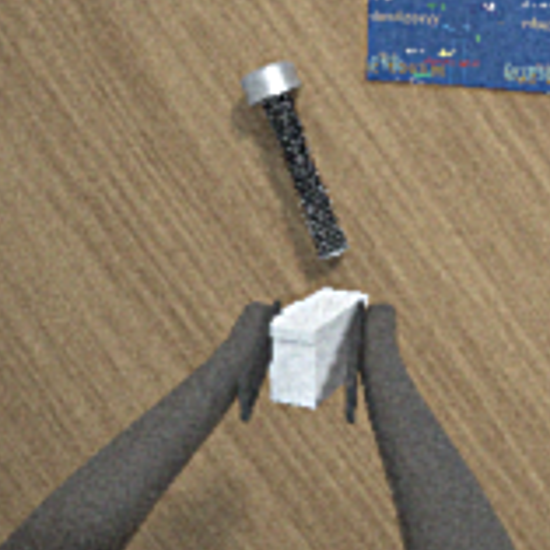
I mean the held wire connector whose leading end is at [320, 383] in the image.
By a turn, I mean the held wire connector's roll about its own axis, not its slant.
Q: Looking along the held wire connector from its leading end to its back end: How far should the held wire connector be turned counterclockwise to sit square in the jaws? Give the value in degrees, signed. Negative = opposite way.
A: -21
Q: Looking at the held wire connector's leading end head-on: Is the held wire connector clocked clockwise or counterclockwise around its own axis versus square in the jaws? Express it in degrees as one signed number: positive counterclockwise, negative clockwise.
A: 21
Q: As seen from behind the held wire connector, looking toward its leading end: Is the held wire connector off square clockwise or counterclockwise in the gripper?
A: clockwise
